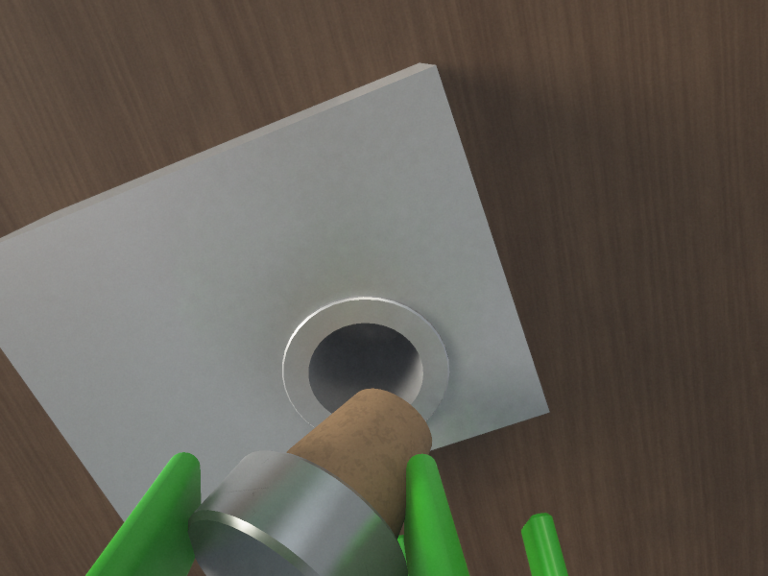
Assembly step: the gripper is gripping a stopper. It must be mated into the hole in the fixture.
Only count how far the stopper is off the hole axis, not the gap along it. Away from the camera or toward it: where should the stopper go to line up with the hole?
Toward it
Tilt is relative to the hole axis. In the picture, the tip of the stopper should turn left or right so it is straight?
left
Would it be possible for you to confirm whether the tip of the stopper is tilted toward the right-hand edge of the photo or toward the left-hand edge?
It is tilted toward the right-hand edge.
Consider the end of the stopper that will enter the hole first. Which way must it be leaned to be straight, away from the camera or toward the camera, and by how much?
Away from the camera, 15°
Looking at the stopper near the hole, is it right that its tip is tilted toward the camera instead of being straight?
Yes
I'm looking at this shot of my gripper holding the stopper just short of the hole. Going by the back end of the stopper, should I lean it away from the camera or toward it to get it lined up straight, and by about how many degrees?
Toward the camera, 15°
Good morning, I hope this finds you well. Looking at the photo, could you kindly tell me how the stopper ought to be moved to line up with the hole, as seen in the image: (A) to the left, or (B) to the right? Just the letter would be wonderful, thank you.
A
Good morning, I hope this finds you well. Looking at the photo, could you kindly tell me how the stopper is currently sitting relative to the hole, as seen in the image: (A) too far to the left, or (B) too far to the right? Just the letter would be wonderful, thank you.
B
